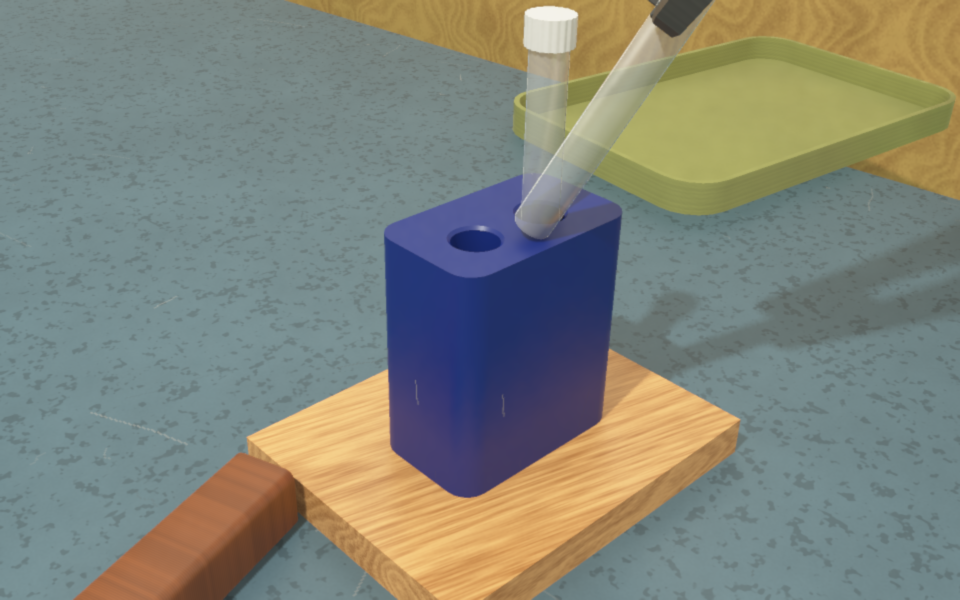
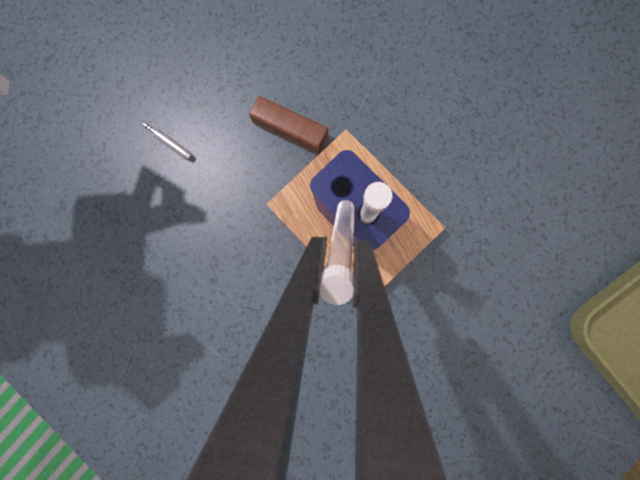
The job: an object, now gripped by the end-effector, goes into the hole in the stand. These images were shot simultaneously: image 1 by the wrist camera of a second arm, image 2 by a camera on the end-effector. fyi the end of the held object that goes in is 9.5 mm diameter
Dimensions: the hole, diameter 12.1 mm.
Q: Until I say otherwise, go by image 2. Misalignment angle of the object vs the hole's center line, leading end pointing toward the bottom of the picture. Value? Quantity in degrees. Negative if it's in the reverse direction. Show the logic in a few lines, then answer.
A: Leading end at [346, 207]
50 mm back along its center line: [341, 243]
If it were straight, that would be at [348, 187]
The difference has a component of 54.6 px toward the bottom of the picture
At about 2.29 px/mm, that's 54.6 / 2.29 = 23.8 mm
Its top leans asin(23.8 / 50) = 28° that way, so its leading end points toward the top of the picture
So: -28
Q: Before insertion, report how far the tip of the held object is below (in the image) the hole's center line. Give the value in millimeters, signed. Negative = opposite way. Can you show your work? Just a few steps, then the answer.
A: Leading end at [346, 207], hole at [342, 186]
Gap along the axis ≈ 2.2 mm
Pushed straight in, it lands at [345, 208]
Its miss has a component of 22.0 px toward the bottom of the picture
Scale that way ≈ 1.71 px/mm
Offset = 22.0 / 1.71 = 12.9 mm
So: 12.9
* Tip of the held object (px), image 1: [530, 227]
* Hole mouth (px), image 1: [475, 238]
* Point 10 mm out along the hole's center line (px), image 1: [476, 199]
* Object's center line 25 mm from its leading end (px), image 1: [588, 143]
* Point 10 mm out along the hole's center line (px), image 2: [342, 182]
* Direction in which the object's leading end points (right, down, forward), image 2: [0.11, -0.40, 0.91]
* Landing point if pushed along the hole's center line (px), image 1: [530, 235]
